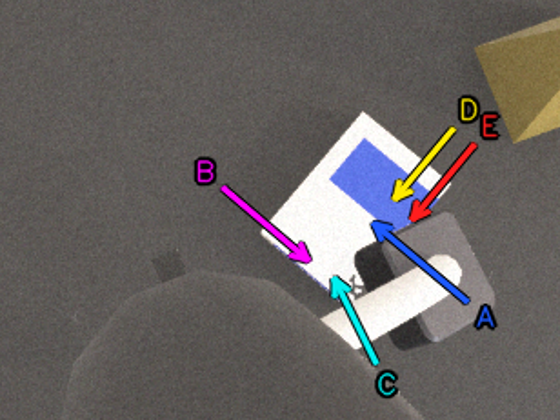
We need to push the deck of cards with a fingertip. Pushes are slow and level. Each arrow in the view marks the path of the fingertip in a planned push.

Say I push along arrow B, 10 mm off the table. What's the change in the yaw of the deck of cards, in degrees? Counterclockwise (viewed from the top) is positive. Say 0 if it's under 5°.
32
